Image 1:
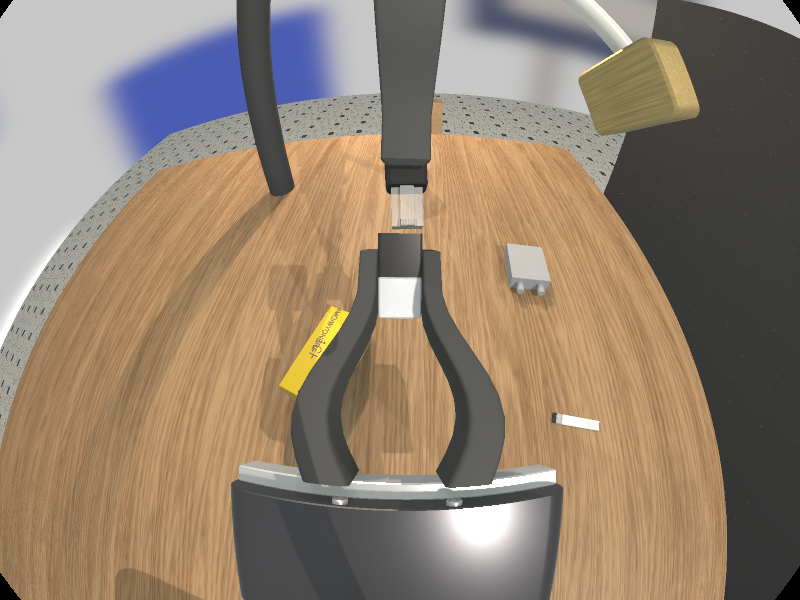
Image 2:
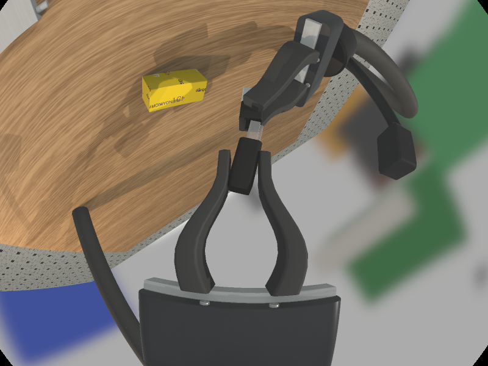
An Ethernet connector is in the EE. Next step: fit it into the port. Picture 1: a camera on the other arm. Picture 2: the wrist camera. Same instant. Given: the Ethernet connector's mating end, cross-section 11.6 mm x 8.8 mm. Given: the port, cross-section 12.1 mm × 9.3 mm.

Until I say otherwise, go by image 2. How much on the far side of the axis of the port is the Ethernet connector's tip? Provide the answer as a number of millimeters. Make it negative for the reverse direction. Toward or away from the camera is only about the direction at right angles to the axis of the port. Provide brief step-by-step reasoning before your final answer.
Image 2: leading end at (255, 125), port at (249, 125)
Image 1: leading end at (407, 227), port at (400, 233)
Let g be the gap along the axis, d the offset away from image 2's camera, and s the offset to the right in image 2
s ≈ 3.8 mm
In image 2 it looks 0.1 mm out along the axis: 0.8 g + 0.6 d - 0.01 s = 0.1
In image 1 it looks 2.6 mm across the axis (right is positive): -1.0 d = 2.6
Solving: g = 2.1 mm, d = -2.6 mm
Final answer: -2.6
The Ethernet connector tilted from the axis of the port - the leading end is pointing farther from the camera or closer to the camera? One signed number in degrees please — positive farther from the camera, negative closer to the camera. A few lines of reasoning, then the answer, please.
Leading end at (255, 125)
30 mm back along its center line: (245, 164)
If it were straight, that would be at (252, 165)
The difference has a component of 0.7 px farther from the camera
At about 0.67 px/mm, that's 0.7 / 0.67 = 1.0 mm
Its back end leans asin(1.0 / 30) = 2° that way, so its leading end points closer to the camera
Final answer: -2
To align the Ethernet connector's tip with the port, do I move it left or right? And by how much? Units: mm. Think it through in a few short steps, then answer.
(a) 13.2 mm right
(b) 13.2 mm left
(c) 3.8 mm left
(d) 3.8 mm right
Leading end at (255, 125), port at (249, 125)
Gap along the axis ≈ 2.1 mm
Pushed straight in, it lands at (255, 123)
Its miss has a component of 5.4 px right
Scale that way ≈ 1.43 px/mm
Offset = 5.4 / 1.43 = 3.8 mm
Final answer: c
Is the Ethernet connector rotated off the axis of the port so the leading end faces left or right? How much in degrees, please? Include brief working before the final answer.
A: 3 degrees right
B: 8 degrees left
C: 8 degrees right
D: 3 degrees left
Leading end at (255, 125)
30 mm back along its center line: (245, 164)
If it were straight, that would be at (252, 165)
The difference has a component of 7.0 px left
At about 1.62 px/mm, that's 7.0 / 1.62 = 4.3 mm
Its back end leans asin(4.3 / 30) = 8° that way, so its leading end points right
Final answer: C
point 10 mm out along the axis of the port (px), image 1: (400, 207)
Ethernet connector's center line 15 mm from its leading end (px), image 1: (406, 189)
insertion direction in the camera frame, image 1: [-0.01, 0.98, 0.20]
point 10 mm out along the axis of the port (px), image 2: (248, 136)
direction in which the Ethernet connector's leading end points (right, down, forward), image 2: [0.24, -0.93, 0.30]
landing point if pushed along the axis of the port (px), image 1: (407, 233)
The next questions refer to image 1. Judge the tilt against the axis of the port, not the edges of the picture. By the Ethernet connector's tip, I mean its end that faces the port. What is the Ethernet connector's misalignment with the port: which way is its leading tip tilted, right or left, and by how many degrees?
Right, 2 degrees
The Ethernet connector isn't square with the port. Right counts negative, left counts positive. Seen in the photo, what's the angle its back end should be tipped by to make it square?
-2°
